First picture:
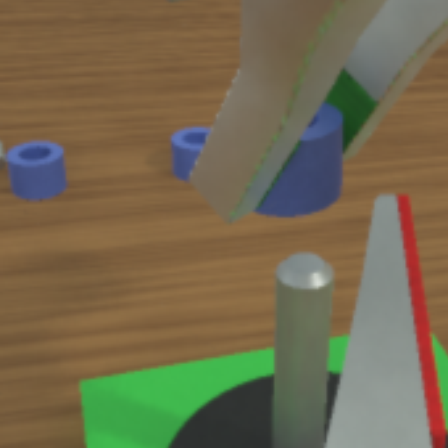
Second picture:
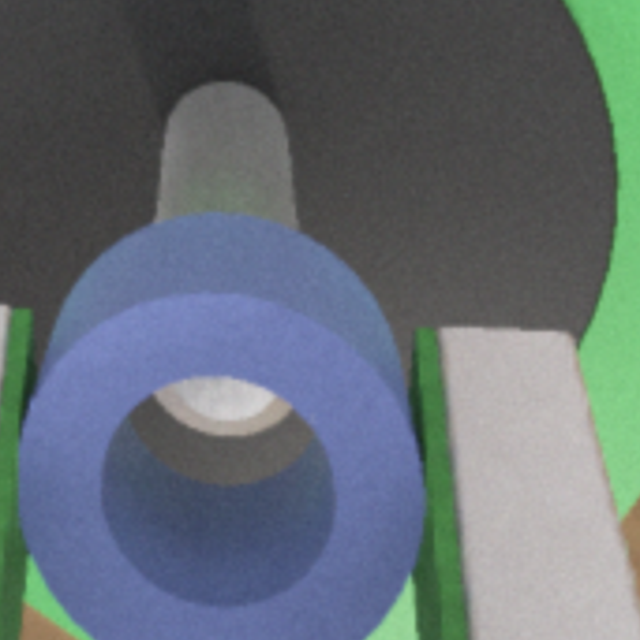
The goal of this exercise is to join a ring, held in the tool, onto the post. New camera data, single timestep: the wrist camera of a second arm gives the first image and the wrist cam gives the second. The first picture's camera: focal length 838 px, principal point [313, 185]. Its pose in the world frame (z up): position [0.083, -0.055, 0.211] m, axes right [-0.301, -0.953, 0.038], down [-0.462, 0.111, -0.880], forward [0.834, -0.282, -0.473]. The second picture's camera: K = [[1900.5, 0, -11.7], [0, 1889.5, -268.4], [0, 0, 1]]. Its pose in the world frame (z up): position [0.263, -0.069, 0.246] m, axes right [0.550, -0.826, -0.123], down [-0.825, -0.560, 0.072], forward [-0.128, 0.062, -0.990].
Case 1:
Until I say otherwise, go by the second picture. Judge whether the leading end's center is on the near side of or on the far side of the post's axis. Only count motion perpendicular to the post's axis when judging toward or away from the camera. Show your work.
The second picture: leading end at [222, 385], post at [226, 366]
The first picture: leading end at [287, 190], post at [305, 263]
Let g be the gap along the axis, d the offset away from the second picture's camera, and s the offset to the right in the second picture
s ≈ -0.2 mm
In the second picture it looks 1.1 mm out along the axis: 0.38 g + 0.92 d = 1.1
In the first picture it looks 14.1 mm out along the axis: 0.83 g - 0.34 d + 0.44 s = 14.1
Solving: g = 15.0 mm, d = -5.0 mm
So: near side
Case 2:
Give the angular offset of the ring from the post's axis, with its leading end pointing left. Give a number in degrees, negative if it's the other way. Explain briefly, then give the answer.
Leading end at [222, 385]
10 mm back along its center line: [219, 451]
If it were straight, that would be at [222, 458]
The difference has a component of 3.2 px left
At about 17.97 px/mm, that's 3.2 / 17.97 = 0.2 mm
Its tail end leans asin(0.2 / 10) = 1° that way, so its leading end points right
So: -1
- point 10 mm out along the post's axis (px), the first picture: [306, 220]
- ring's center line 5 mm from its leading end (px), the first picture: [286, 167]
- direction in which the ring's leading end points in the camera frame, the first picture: [0.00, 0.89, 0.46]
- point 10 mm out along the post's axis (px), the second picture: [226, 428]
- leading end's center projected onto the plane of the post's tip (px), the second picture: [223, 295]
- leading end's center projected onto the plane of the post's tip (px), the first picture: [285, 254]
